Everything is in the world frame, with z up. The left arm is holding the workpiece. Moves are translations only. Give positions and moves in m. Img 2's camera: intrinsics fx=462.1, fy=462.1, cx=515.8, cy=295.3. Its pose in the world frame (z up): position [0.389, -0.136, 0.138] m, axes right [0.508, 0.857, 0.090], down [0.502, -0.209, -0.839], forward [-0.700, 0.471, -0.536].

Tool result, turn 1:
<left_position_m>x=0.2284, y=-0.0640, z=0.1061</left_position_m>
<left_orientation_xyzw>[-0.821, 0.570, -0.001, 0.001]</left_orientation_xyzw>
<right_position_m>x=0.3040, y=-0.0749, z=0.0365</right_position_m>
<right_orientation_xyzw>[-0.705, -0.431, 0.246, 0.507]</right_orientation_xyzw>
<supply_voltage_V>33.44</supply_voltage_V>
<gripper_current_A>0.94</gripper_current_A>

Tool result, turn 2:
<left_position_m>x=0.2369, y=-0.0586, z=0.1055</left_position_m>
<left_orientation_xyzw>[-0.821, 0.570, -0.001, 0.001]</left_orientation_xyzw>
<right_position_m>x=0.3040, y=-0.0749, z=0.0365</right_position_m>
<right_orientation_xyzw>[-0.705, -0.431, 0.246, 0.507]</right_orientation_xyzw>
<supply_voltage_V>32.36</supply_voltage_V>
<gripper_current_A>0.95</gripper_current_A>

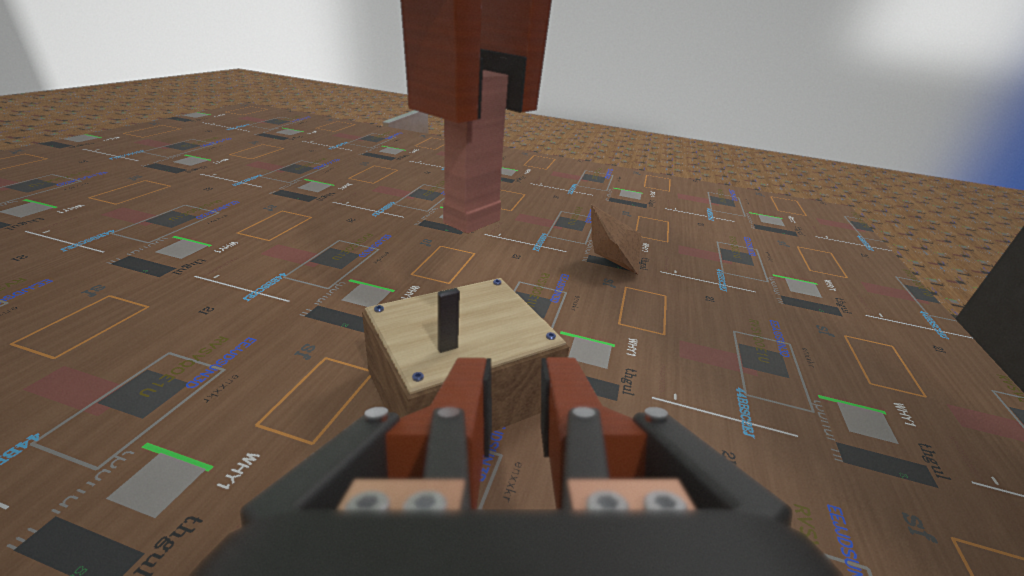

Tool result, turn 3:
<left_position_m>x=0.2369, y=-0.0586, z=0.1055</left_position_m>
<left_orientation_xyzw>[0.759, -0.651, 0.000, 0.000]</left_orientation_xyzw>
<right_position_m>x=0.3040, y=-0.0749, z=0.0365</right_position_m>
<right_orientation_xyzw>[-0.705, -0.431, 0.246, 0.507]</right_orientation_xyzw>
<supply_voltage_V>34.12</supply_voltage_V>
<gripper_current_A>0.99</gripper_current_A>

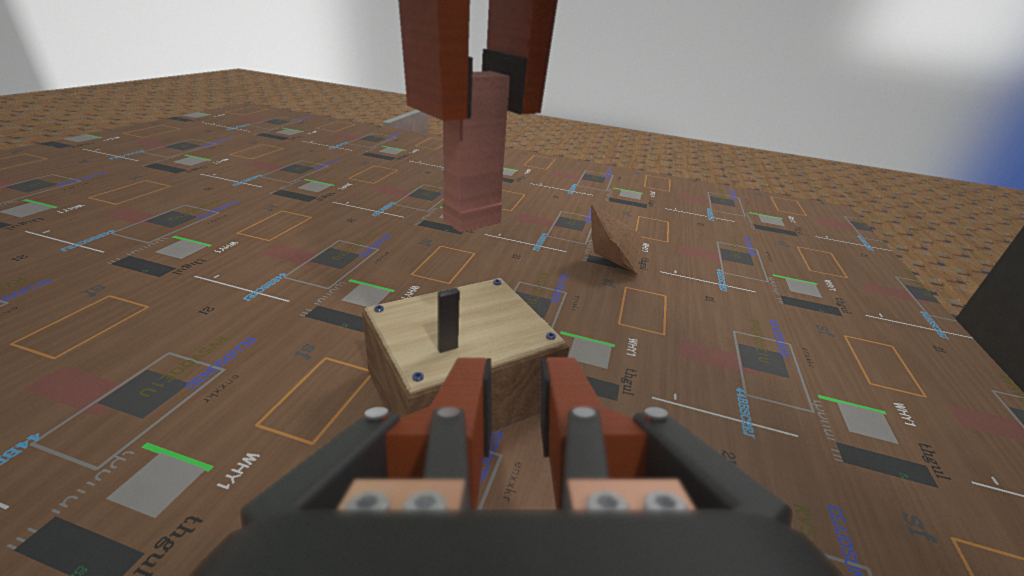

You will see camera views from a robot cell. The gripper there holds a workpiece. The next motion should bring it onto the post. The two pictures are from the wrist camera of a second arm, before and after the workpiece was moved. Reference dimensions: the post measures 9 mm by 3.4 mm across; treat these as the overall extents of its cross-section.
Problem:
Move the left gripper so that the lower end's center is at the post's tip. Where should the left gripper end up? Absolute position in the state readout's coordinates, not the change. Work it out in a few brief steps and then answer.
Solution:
Now at x=0.2369, y=-0.0586, z=0.1055
Move by x=0.0036, y=-0.0112, z=-0.0276
x: 0.2369 + 0.0036 = 0.2405
y: -0.0586 - 0.0112 = -0.0698
z: 0.1055 - 0.0276 = 0.0779
So: x=0.2405, y=-0.0698, z=0.0779
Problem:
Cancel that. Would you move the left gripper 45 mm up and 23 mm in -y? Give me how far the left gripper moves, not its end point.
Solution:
x=0.0000, y=-0.0230, z=0.0450
